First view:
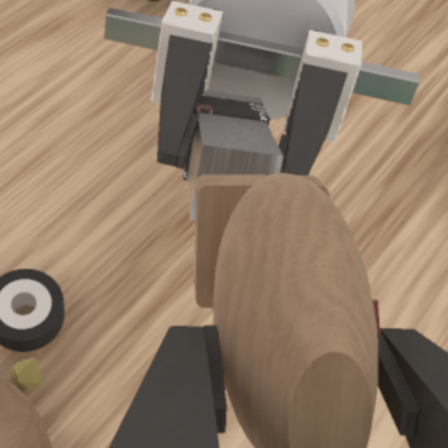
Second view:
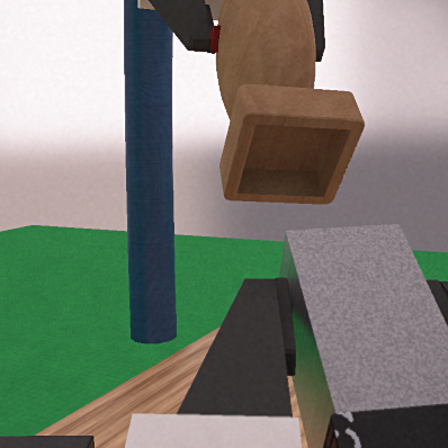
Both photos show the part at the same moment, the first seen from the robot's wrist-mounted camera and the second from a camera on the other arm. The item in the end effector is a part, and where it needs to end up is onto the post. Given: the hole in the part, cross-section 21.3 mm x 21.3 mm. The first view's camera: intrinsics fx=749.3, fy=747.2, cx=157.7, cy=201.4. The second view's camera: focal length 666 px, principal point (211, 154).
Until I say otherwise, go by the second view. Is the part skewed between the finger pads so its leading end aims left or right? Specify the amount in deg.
0°

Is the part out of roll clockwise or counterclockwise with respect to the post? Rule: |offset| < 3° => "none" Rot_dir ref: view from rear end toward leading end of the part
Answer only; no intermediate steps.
counterclockwise

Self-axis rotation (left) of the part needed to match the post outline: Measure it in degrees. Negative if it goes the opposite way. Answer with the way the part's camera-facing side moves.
7

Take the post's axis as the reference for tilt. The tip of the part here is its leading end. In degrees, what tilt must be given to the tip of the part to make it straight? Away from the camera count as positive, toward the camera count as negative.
-5°

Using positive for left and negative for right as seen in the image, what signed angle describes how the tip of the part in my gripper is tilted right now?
2°

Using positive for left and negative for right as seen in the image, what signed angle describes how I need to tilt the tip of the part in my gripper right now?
-2°
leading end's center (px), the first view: (255, 234)
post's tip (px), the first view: (235, 188)
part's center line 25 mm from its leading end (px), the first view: (271, 273)
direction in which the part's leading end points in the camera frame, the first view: [0.01, -0.26, 0.97]
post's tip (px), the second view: (334, 266)
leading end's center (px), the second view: (292, 162)
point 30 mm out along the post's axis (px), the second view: (300, 166)
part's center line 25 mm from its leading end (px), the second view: (273, 93)
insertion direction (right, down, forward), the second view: [0.11, 0.62, -0.78]
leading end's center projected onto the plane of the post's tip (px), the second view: (325, 266)
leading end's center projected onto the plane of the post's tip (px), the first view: (243, 188)

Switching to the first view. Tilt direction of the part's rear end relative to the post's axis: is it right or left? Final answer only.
right

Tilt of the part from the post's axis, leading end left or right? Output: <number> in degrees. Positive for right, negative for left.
-2
